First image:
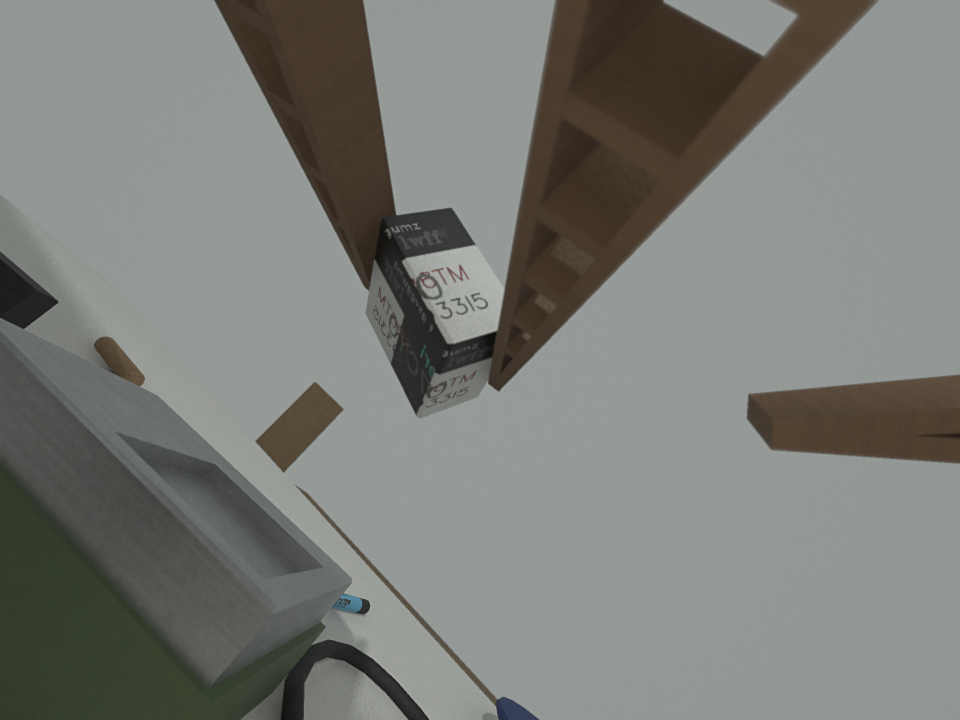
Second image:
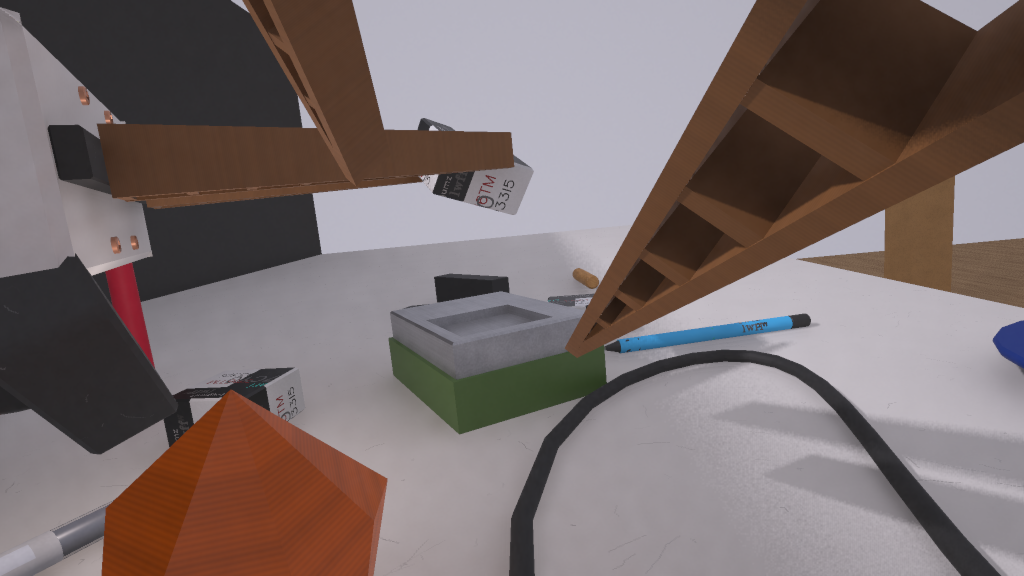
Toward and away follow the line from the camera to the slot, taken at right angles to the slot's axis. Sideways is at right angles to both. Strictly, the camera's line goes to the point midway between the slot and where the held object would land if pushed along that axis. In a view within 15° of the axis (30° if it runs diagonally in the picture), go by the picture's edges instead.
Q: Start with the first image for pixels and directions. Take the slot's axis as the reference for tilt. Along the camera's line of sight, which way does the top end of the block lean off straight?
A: Away from the camera
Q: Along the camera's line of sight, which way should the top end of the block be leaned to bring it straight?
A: Toward the camera
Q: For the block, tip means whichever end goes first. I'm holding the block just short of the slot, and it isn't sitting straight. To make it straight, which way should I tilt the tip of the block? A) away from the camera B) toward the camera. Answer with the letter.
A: A
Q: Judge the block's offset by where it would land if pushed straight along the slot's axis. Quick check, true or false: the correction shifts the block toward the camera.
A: False
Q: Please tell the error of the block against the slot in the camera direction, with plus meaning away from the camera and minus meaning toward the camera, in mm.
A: -5.9 mm
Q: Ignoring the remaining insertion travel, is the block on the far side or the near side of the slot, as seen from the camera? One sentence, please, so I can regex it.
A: It is on the near side.
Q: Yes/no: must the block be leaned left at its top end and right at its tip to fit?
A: yes
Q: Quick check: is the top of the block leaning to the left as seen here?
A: No.
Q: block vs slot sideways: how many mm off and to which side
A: 2.2 mm, left
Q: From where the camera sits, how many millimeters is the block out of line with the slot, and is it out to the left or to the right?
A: 2.2 mm, to the left
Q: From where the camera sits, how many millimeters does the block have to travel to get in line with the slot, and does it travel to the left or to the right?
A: 2.2 mm, to the right
